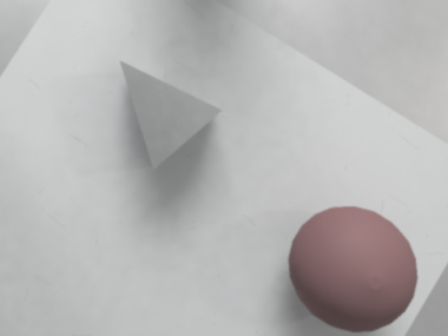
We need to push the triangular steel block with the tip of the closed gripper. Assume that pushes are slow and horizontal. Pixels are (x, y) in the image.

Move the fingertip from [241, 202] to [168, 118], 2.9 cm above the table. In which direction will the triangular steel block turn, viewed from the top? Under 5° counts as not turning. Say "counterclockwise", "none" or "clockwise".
none
